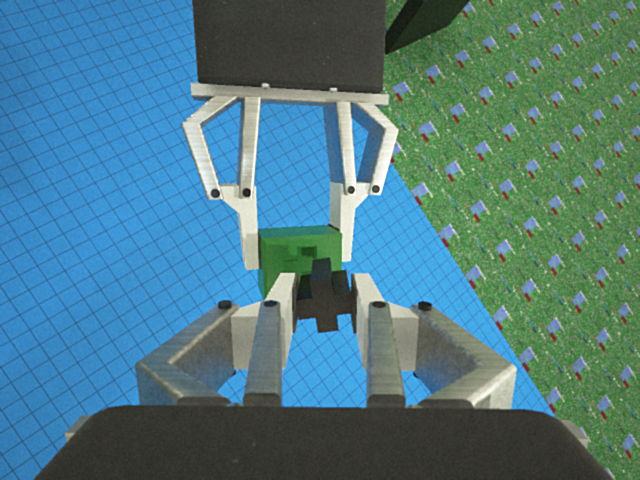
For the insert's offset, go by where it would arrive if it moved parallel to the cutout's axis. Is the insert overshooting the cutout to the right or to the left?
right

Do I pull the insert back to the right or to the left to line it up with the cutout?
left

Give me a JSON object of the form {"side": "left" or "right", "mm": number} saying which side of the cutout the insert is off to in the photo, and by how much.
{"side": "right", "mm": 5}

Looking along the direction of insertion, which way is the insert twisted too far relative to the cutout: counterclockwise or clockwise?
counterclockwise

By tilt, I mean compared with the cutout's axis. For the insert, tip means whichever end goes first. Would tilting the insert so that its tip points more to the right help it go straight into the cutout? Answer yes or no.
no

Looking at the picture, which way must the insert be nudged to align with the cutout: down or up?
Up

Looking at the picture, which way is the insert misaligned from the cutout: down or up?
Down

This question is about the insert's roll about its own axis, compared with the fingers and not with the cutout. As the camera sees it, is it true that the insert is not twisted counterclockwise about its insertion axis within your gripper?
No
